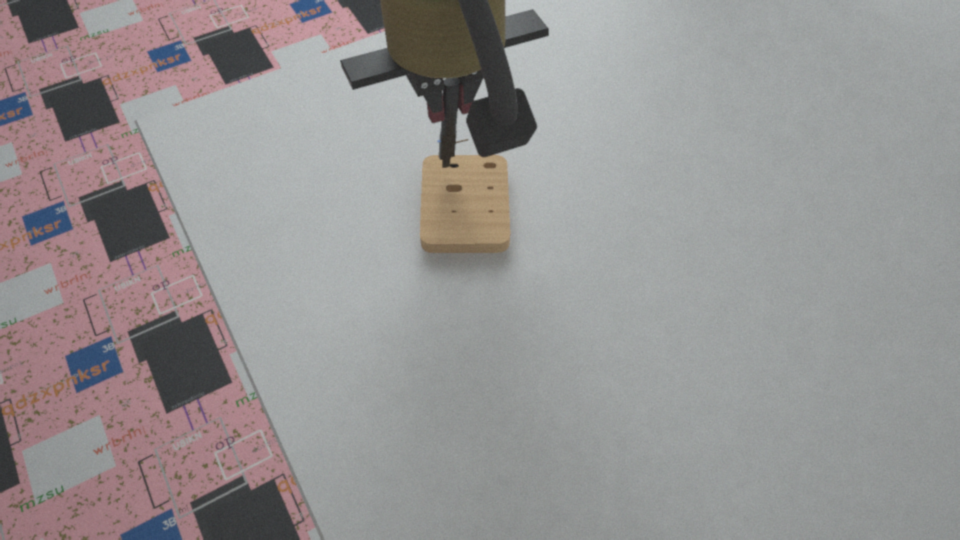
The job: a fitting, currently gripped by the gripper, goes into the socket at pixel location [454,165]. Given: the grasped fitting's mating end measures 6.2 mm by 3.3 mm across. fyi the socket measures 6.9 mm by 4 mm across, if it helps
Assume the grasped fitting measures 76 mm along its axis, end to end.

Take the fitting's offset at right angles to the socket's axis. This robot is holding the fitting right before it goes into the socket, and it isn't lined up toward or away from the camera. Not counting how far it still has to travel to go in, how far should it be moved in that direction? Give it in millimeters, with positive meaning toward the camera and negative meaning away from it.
-7.5 mm
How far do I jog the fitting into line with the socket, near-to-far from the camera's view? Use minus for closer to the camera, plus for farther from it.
+7.5 mm
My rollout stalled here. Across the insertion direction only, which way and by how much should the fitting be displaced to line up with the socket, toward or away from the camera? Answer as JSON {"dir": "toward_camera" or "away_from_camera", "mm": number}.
{"dir": "away_from_camera", "mm": 7.5}
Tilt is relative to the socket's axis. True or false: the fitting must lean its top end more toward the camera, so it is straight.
True
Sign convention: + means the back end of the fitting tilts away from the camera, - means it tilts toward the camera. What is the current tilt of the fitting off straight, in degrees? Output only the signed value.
+2
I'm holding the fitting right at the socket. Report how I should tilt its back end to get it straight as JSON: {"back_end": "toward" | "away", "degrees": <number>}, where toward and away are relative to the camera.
{"back_end": "toward", "degrees": 2}
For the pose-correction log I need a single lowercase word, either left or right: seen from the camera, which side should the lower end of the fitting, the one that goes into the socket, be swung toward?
right
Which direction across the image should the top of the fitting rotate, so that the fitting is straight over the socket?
Left
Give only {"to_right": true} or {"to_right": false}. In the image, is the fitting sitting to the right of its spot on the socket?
{"to_right": false}
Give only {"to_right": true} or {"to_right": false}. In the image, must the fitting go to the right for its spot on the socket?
{"to_right": true}
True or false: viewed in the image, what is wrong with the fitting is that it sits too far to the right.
False
